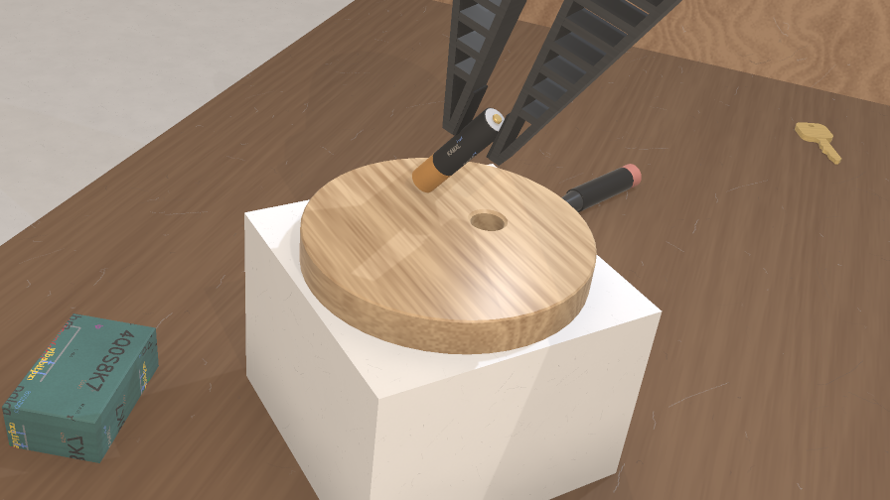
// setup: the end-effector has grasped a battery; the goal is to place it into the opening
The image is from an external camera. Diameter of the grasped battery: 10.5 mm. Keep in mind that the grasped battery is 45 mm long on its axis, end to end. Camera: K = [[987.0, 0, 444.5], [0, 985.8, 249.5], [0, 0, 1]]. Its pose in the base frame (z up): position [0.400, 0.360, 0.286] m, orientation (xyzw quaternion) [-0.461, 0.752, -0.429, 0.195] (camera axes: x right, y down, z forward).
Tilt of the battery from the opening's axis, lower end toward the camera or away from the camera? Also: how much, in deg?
19° away

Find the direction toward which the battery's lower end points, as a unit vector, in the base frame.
[0.53, 0.29, -0.80]

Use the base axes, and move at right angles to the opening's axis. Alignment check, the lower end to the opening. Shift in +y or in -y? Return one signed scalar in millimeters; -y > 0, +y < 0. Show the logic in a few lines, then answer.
Move right ≈ 25.9 mm, along [-0.56, -0.83, 0.00]
Move away from the camera ≈ -16.1 mm, along [0.83, -0.56, 0.00]
y: 25.9 × -0.83 + -16.1 × -0.56 = -12.5 mm
So: 12.5

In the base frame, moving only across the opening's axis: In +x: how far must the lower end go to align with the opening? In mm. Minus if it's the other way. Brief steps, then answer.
Move right ≈ 25.9 mm, along [-0.56, -0.83, 0.00]
Move away from the camera ≈ -16.1 mm, along [0.83, -0.56, 0.00]
x: 25.9 × -0.56 + -16.1 × 0.83 = -27.9 mm
So: -27.9

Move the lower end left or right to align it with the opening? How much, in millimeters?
25.9 mm right

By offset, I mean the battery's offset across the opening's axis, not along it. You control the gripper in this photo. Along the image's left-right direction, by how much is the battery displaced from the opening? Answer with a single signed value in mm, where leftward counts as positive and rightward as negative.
+25.9 mm

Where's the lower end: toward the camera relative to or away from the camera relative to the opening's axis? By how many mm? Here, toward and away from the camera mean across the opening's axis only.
16.1 mm away

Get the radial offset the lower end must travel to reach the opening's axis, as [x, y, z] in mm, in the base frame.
[-27.9, -12.3, 0.0]

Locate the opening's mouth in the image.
x=487, y=220

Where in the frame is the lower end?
x=422, y=181

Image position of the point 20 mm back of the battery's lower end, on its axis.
x=454, y=154

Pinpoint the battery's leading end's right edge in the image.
x=433, y=187

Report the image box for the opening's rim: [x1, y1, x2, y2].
[470, 210, 504, 229]

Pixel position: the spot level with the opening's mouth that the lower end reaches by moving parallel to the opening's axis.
x=421, y=189
